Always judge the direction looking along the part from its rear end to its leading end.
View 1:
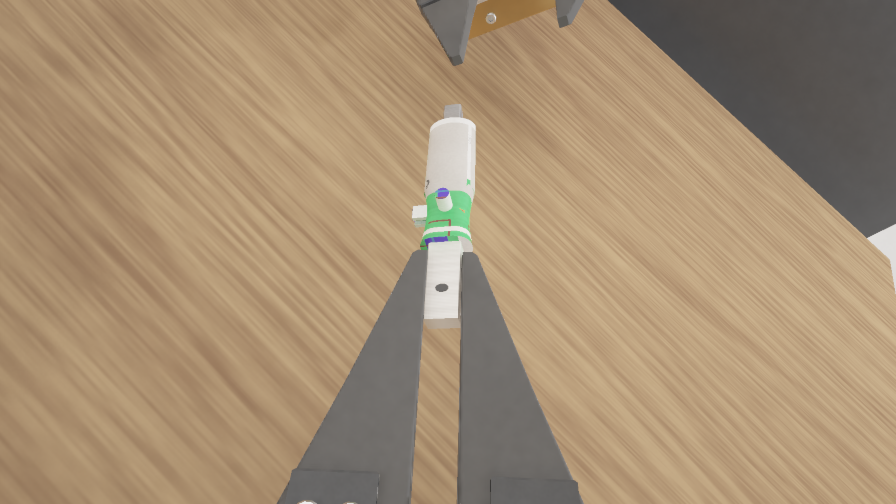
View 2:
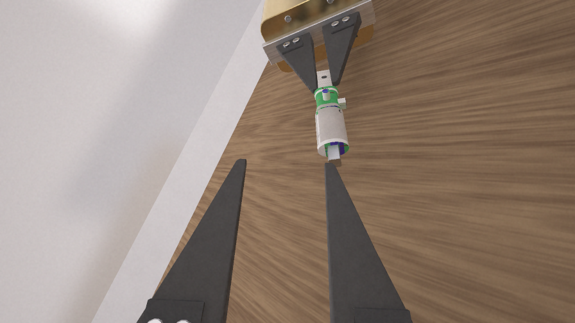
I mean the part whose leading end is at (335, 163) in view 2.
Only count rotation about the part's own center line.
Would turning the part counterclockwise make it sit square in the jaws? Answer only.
no
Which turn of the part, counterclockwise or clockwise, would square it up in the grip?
clockwise
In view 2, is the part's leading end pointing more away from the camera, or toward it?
toward
